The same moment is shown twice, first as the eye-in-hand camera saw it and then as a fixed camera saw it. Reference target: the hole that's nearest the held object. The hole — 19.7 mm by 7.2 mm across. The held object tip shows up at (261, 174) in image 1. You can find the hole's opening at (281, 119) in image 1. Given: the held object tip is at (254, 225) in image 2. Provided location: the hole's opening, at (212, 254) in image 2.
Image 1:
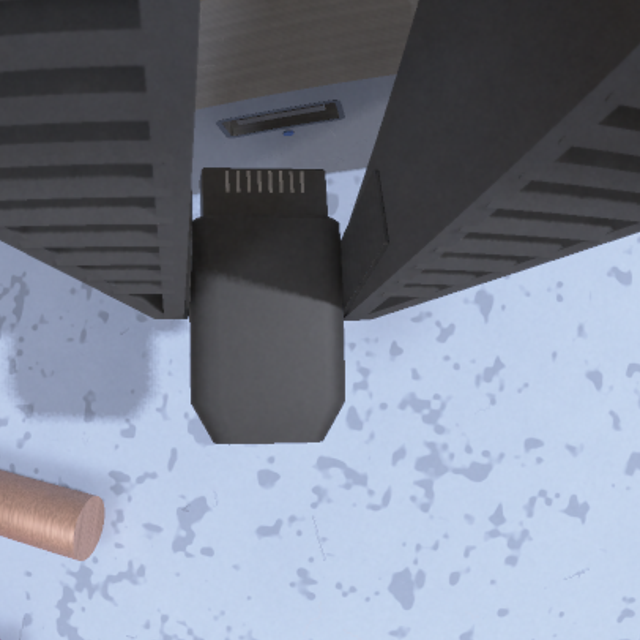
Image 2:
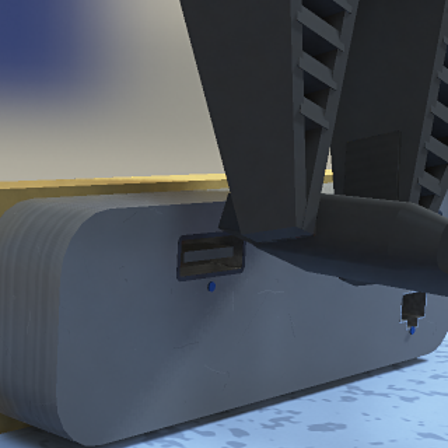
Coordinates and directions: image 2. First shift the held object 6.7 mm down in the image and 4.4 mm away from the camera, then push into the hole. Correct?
No. Swing the held object's back end 4° away from the camera, pivoting on its tip. Turn it 20° counterclockwise, as seen from its back end. Then make that move, and push it straight in.
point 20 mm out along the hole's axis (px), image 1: (296, 230)
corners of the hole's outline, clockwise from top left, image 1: (220, 122), (335, 101), (339, 117), (231, 136)
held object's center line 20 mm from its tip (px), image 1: (265, 299)
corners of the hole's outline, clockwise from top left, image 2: (181, 240), (243, 234), (241, 268), (179, 277)
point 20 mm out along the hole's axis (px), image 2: (299, 268)
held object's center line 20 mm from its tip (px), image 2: (345, 239)
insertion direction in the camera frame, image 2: [-0.65, -0.13, 0.75]
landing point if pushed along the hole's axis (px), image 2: (203, 219)
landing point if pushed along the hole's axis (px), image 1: (252, 107)
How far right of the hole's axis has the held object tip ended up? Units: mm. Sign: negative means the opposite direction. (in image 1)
-4.5
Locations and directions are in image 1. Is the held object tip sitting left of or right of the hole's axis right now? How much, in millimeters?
left, 4.5 mm
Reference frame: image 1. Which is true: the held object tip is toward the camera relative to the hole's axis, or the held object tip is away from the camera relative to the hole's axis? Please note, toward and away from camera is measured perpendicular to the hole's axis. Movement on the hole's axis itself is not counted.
toward
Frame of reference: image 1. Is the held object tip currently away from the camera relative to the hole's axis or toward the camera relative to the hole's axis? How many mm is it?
toward, 6.7 mm
